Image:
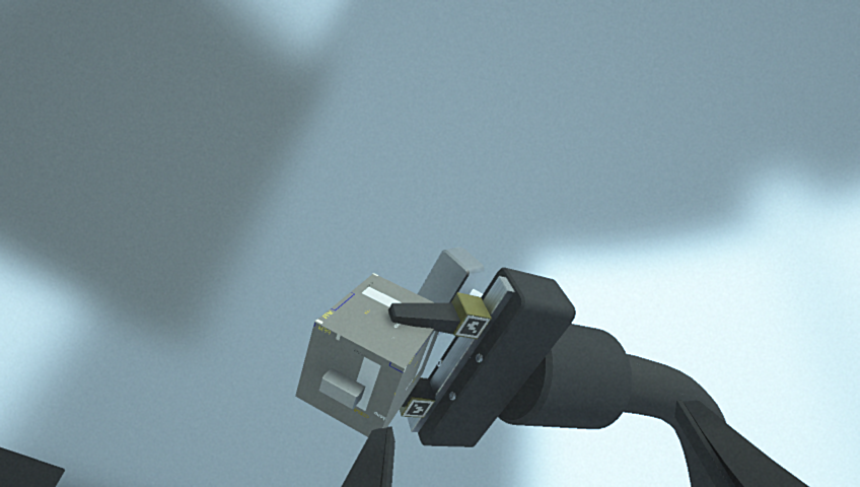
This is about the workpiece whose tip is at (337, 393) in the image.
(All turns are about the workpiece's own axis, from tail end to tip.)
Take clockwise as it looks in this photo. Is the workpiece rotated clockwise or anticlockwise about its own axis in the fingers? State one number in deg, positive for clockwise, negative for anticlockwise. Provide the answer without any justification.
-9
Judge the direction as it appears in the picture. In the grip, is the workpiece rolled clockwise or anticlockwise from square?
Anticlockwise
